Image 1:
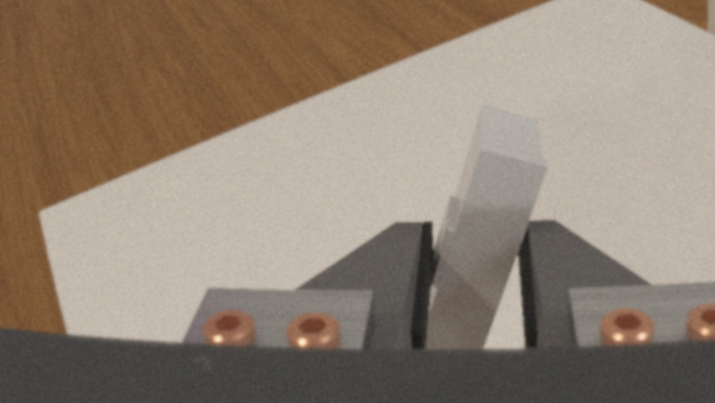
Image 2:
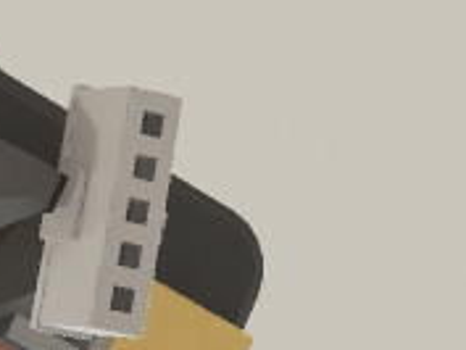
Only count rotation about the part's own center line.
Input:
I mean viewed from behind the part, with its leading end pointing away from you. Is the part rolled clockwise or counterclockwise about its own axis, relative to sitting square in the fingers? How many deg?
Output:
clockwise, 17°
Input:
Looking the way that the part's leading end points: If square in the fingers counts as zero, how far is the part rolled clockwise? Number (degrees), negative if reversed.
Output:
17
